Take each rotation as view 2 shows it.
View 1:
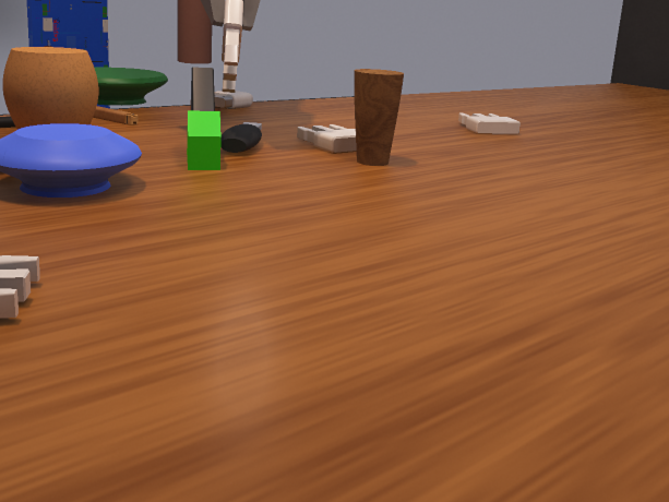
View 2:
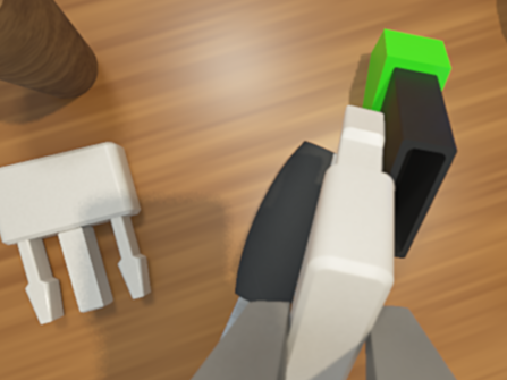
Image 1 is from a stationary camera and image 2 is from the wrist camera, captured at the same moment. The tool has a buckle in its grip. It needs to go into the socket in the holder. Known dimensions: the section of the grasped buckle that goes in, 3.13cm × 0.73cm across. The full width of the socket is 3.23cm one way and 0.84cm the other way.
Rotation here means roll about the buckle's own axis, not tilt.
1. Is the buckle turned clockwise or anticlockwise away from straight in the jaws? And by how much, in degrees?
clockwise, 10 degrees

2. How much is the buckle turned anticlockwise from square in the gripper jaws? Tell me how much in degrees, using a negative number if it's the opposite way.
-10
